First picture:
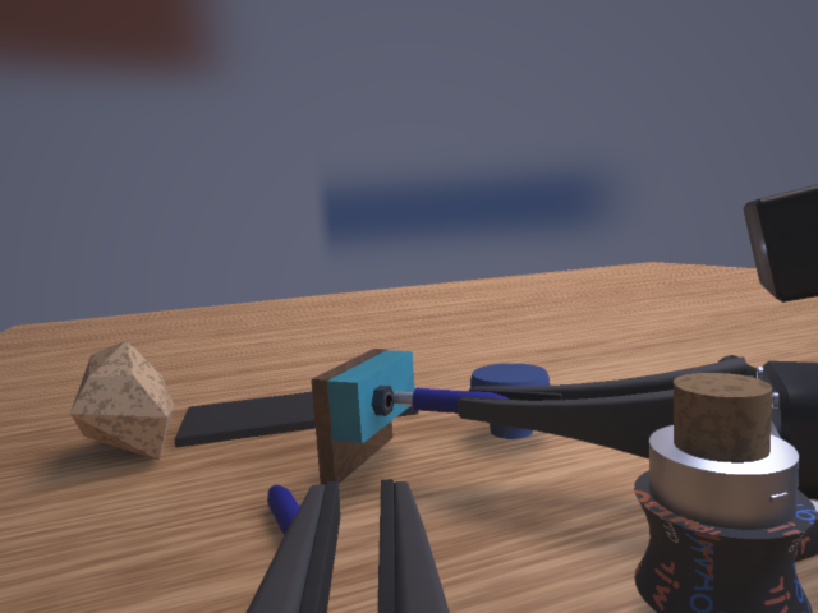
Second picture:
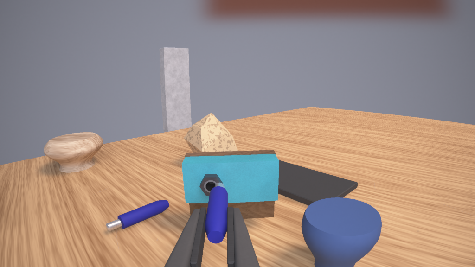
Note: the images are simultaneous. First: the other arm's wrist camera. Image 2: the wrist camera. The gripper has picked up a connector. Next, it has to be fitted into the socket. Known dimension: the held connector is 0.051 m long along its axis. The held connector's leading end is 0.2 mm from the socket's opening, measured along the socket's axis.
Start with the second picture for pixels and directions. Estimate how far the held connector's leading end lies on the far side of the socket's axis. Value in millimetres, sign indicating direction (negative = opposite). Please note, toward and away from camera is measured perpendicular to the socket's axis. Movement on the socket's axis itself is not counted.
-1
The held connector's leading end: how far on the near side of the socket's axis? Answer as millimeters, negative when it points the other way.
1
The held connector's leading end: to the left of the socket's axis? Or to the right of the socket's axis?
right
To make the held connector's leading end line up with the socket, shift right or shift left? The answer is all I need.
left
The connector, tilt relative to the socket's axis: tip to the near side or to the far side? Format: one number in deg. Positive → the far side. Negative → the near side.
0.0
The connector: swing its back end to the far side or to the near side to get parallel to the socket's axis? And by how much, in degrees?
0.0°
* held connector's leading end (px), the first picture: (393, 397)
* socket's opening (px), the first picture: (388, 400)
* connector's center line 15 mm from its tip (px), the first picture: (425, 399)
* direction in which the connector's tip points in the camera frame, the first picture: [-0.92, 0.00, 0.40]
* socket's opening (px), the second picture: (211, 186)
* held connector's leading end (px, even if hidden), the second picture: (219, 186)
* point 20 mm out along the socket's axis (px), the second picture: (208, 202)
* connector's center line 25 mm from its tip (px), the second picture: (217, 206)
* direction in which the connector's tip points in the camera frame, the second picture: [-0.03, -0.20, 0.98]
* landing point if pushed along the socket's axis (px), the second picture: (219, 186)
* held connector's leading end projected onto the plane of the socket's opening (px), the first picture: (393, 397)
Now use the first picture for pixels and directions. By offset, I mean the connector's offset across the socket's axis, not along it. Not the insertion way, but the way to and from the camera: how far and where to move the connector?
5 mm closer to the camera
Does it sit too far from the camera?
Yes.
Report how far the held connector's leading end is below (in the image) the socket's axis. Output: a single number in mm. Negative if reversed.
-2
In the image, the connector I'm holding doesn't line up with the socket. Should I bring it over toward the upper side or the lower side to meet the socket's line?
lower
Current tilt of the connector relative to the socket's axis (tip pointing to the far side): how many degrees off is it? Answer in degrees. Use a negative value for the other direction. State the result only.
0.0
